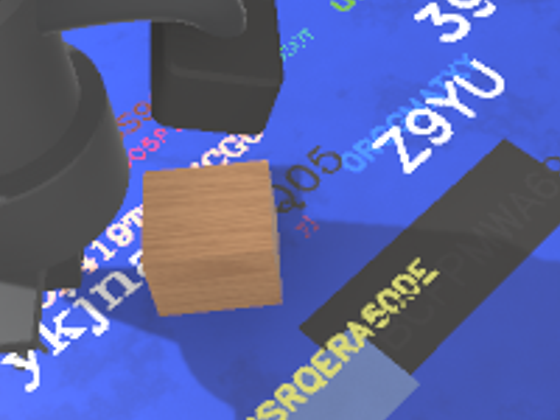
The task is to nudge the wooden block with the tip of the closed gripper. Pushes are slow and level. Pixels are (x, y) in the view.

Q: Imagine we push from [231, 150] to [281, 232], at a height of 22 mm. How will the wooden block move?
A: It slides, and turns clockwise by about 45° (seen from above).
